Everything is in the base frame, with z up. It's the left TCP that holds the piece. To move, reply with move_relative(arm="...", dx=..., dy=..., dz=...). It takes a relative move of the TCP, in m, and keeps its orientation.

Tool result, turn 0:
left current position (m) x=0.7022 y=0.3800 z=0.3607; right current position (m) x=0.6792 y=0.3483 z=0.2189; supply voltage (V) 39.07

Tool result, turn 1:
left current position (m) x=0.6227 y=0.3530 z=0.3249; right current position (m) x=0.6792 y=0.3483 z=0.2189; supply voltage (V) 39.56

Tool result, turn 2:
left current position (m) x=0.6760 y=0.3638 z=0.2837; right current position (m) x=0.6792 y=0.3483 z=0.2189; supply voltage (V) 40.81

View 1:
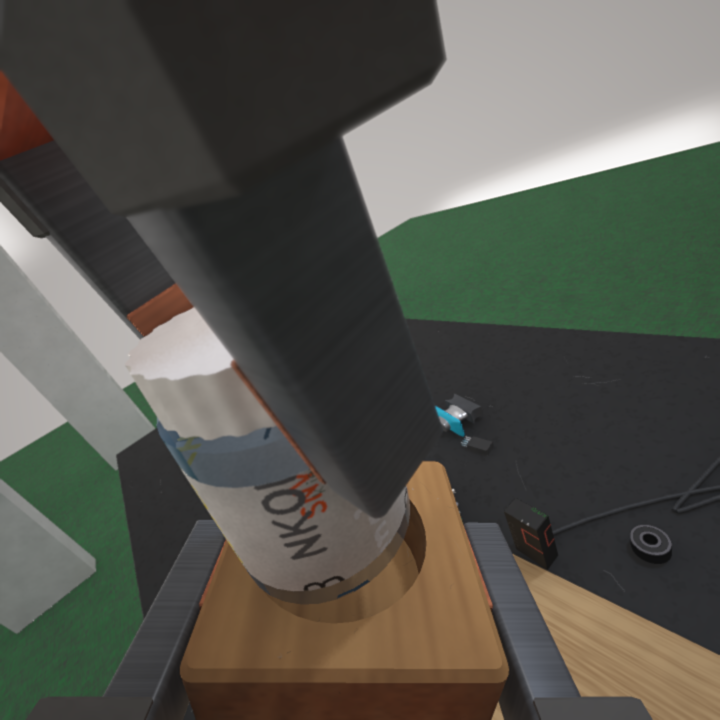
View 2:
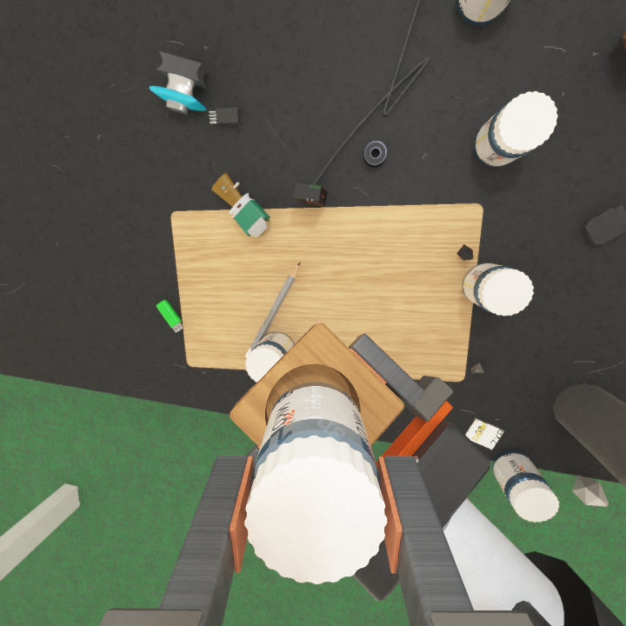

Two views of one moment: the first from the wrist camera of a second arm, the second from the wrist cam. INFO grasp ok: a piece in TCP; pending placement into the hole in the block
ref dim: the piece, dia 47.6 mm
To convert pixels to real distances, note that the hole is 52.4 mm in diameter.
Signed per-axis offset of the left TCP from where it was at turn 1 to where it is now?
x=0.0533 y=0.0108 z=-0.0412
